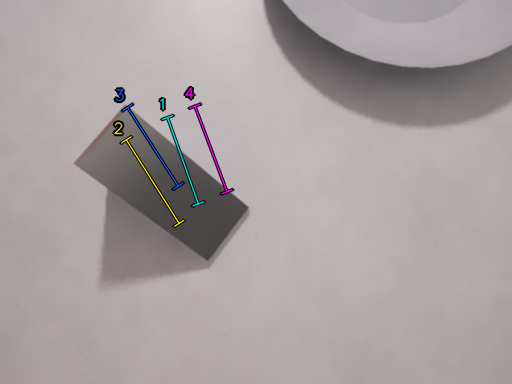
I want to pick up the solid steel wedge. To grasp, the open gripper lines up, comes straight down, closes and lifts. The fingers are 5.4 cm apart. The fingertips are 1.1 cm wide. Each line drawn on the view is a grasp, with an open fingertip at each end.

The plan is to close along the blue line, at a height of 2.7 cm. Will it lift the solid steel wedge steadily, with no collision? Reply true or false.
false
